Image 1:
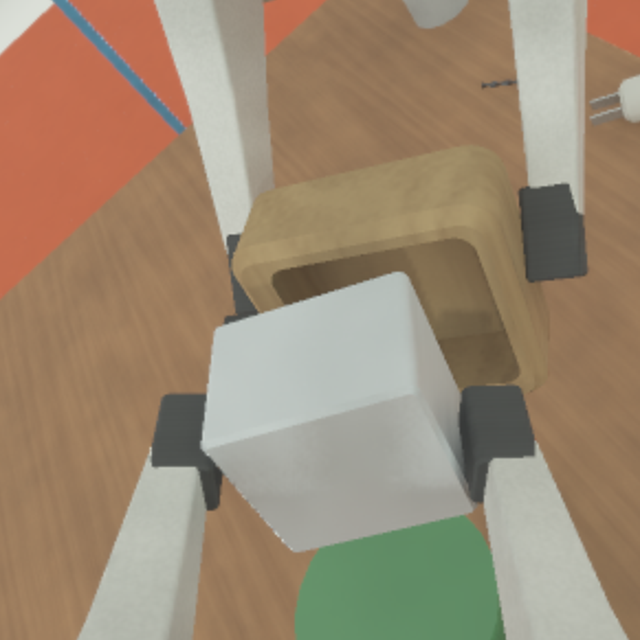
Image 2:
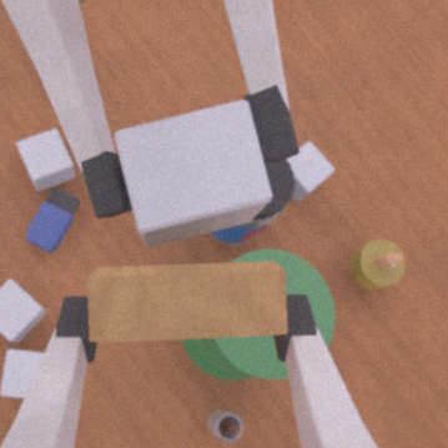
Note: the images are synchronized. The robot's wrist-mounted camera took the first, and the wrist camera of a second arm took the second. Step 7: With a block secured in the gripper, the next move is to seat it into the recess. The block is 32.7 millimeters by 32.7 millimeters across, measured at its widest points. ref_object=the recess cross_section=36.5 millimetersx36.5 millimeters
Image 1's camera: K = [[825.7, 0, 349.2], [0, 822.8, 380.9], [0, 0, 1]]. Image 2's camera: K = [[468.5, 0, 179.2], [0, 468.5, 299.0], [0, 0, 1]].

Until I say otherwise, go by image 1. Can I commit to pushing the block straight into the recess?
No. Swing the block's tail end 10.8° left and 5.3° to the far side, pivoting on its leading end. Move the block 8.3 mm right. Then push it straight in.
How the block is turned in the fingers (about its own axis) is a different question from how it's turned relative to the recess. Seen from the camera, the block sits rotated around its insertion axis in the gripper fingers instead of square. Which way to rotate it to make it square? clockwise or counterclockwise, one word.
clockwise
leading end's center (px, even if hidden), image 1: (343, 363)
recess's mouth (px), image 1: (399, 328)
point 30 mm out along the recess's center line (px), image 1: (373, 470)
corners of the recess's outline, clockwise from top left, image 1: (264, 272), (470, 234), (524, 380), (344, 400)
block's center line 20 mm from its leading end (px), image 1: (346, 457)
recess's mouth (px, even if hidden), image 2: (177, 269)
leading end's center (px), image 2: (202, 227)
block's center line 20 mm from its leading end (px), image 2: (184, 154)
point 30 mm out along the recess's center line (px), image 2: (173, 161)
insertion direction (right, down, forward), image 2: [0.04, 1.00, 0.01]
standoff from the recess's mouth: 10.9 mm
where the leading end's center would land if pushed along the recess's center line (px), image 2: (204, 267)
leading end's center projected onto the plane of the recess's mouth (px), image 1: (353, 316)
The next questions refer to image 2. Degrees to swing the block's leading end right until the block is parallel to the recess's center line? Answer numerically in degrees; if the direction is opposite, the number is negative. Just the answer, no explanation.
-12.0
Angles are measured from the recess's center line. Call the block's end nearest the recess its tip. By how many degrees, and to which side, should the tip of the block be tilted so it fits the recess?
12.0° to the left
